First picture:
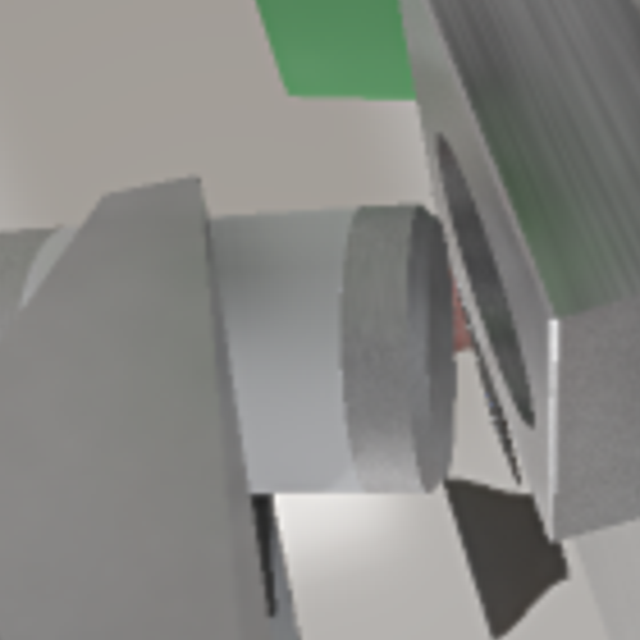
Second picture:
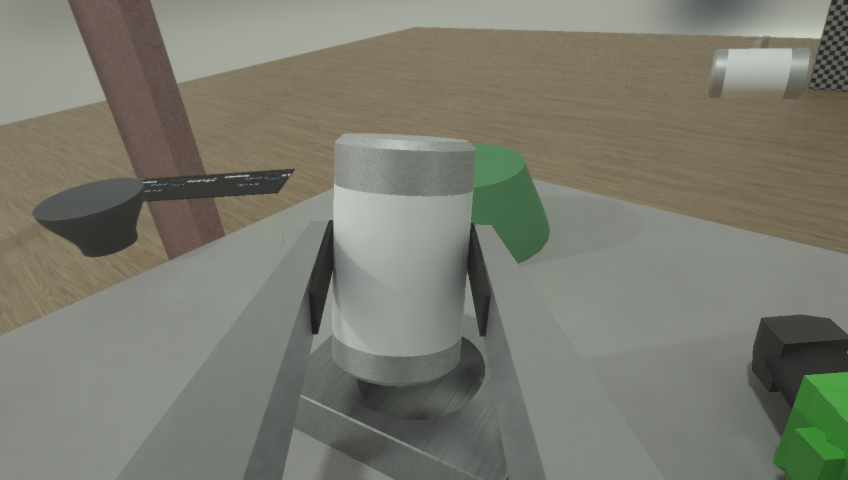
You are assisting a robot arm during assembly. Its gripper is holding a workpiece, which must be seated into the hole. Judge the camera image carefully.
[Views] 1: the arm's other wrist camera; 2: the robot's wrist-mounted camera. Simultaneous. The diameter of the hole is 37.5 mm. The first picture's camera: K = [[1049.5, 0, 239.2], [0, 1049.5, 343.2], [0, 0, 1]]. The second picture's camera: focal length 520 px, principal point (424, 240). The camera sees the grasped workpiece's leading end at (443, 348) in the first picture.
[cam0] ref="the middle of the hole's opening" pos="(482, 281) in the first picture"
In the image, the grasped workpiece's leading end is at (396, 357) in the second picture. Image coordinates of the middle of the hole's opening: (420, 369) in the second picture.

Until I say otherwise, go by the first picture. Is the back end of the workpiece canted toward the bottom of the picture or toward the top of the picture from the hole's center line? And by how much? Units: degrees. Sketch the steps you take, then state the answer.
Leading end at (443, 348)
20 mm back along its center line: (287, 352)
If it were straight, that would be at (289, 395)
The difference has a component of 41.5 px toward the top of the picture
At about 7.81 px/mm, that's 41.5 / 7.81 = 5.3 mm
Its back end leans asin(5.3 / 20) = 15° that way, so its leading end points toward the bottom of the picture
=> 15 degrees up
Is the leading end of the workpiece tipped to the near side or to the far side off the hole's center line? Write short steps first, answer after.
If it were straight, the workpiece would be seen about 87° from end-on
It's seen about 96° from end-on
Its back end leans 96 - 87 = 9° to the far side, so its leading end points to the near side
=> Near side
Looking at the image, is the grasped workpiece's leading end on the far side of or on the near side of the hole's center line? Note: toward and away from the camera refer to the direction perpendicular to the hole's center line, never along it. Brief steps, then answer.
The first picture: leading end at (443, 348), hole at (482, 281)
The second picture: leading end at (396, 357), hole at (420, 369)
Let g be the gap along the axis, d the offset away from the first picture's camera, and s the offset downward in the first picture
s ≈ 6.4 mm
In the first picture it looks 7.0 mm out along the axis: 1.0 g + 0.1 d = 7.0
In the second picture it looks 4.2 mm out along the axis: 0.73 g + 0.61 d - 0.31 s = 4.2
Solving: g = 6.8 mm, d = 2.0 mm
=> Far side
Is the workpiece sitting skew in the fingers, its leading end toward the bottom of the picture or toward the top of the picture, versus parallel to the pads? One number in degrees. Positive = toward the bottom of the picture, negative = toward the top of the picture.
1
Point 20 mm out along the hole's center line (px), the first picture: (325, 330)
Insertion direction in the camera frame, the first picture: [0.95, -0.30, -0.14]
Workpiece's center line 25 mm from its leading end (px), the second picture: (400, 273)
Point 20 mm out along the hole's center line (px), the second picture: (414, 314)
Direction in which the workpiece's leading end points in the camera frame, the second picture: [-0.05, 0.97, 0.23]
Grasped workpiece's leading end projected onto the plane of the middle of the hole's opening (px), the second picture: (399, 375)
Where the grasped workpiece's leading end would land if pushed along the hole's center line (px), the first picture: (497, 331)
